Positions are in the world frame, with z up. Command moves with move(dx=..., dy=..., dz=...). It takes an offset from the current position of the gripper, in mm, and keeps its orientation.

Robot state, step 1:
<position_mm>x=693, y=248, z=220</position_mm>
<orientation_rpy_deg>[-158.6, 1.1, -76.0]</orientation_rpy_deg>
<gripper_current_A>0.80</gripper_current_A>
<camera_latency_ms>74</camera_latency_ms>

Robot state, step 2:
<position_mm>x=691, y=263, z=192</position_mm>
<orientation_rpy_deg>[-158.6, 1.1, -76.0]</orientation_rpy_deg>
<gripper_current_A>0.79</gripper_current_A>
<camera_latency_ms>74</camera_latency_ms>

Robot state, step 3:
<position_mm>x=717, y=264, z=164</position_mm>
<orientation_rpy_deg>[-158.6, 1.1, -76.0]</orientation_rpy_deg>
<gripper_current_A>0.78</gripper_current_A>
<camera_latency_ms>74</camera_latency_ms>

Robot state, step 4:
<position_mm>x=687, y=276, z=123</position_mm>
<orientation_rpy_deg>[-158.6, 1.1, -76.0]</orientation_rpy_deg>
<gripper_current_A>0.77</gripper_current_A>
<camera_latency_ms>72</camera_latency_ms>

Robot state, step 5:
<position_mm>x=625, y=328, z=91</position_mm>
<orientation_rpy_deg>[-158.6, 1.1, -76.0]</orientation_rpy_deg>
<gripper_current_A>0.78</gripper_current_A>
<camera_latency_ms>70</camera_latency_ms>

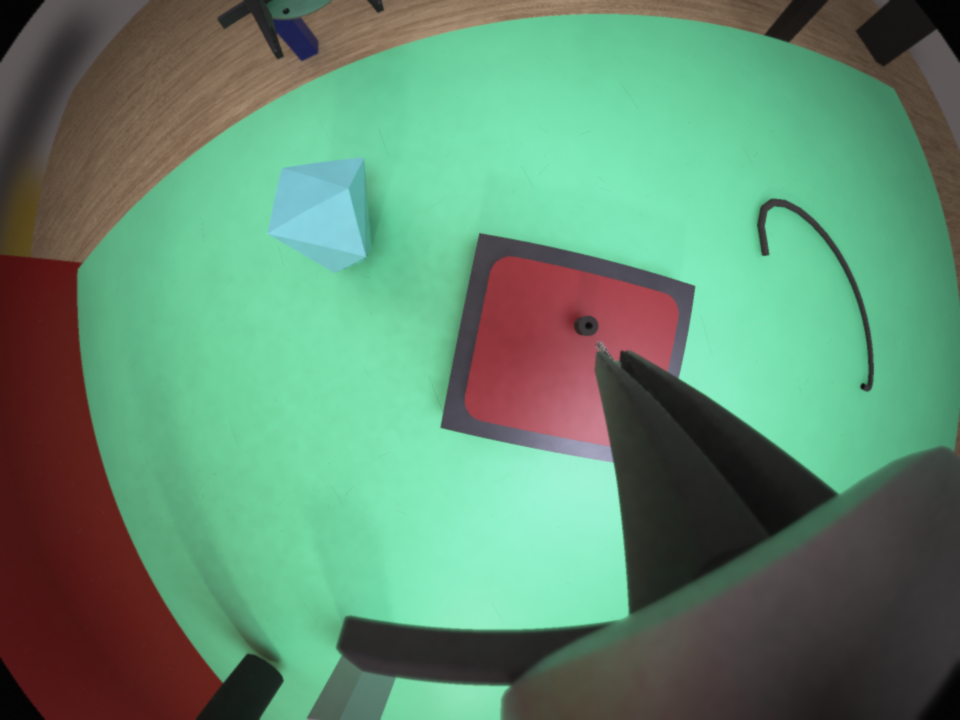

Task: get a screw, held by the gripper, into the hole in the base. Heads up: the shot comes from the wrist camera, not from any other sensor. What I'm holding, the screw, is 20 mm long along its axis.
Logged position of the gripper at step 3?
x=717, y=264, z=164
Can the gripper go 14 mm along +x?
move(dx=14, dy=0, dz=0)
